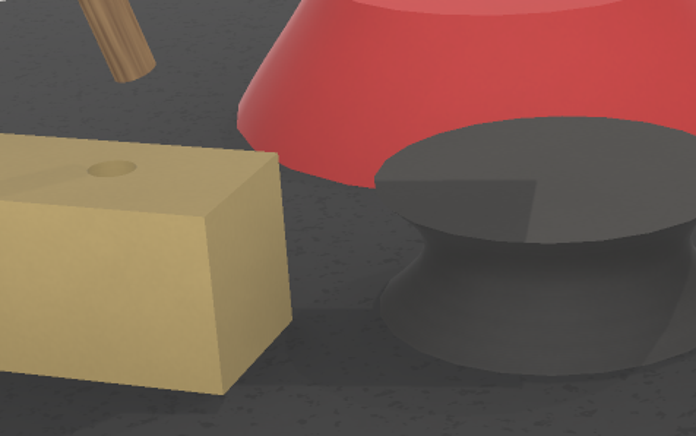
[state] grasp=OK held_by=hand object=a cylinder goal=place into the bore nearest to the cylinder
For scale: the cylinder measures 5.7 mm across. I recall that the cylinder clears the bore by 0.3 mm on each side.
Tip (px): [135, 71]
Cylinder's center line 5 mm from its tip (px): [119, 36]
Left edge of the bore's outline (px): [87, 171]
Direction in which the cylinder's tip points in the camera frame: [0.31, 0.77, 0.55]
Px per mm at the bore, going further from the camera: 2.6
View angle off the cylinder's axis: 70°
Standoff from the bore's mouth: 10.9 mm
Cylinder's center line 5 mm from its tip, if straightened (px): [130, 32]

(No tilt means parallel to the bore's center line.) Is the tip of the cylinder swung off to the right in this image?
Yes.

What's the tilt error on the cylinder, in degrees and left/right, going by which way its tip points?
17° right

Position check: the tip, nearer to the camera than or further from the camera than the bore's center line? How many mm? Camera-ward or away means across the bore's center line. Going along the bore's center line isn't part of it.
Further, 5.1 mm

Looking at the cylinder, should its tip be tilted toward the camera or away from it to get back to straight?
toward

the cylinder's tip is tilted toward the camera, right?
no

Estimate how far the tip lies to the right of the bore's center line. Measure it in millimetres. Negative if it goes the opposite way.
4.4
